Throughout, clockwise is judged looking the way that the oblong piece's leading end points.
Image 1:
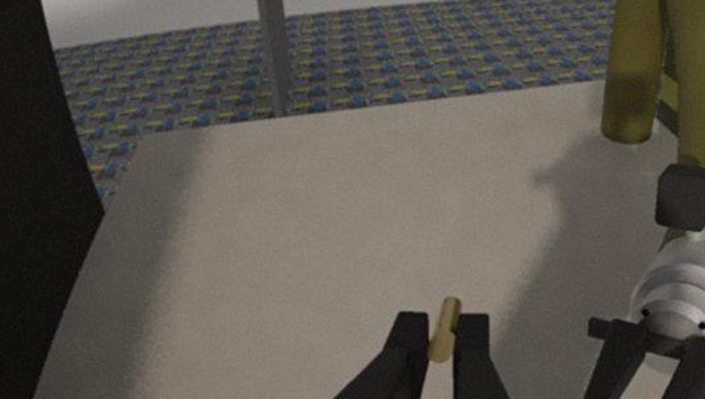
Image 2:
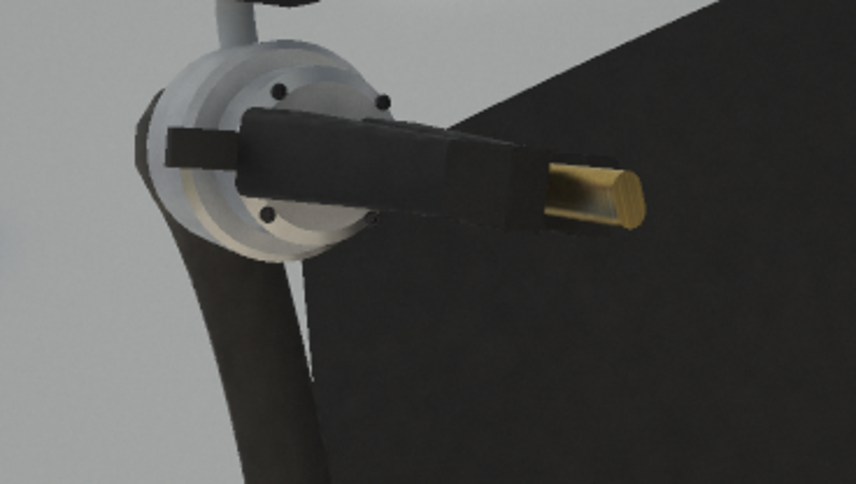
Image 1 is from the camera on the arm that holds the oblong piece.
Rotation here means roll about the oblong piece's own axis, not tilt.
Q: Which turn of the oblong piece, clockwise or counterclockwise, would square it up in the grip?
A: Counterclockwise
